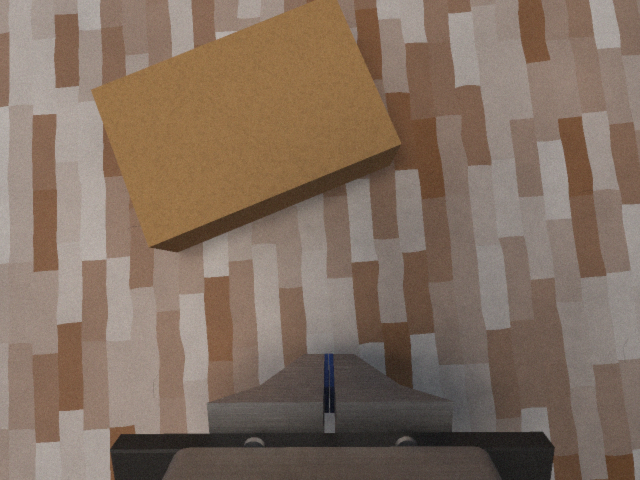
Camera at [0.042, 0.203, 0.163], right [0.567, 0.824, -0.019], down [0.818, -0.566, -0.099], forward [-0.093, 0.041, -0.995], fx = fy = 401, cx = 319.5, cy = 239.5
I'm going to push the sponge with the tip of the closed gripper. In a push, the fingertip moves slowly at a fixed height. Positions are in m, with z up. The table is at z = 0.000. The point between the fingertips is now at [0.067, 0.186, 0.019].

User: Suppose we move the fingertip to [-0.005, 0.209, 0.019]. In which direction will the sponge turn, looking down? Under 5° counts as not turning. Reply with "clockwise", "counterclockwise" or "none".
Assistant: none
